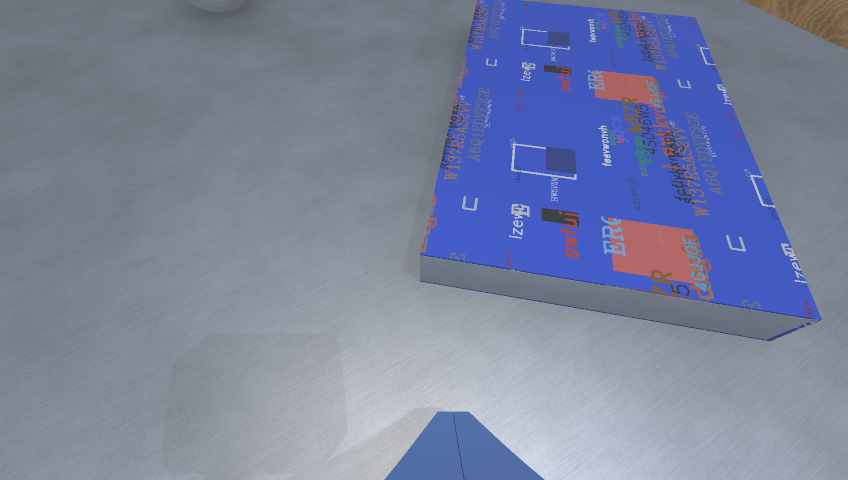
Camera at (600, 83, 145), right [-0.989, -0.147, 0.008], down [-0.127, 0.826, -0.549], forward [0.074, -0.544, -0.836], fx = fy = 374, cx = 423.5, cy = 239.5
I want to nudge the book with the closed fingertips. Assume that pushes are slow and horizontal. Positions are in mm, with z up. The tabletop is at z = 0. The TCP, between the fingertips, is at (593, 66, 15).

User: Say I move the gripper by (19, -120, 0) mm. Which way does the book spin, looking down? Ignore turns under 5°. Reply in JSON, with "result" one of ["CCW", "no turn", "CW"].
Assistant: {"result": "CW"}
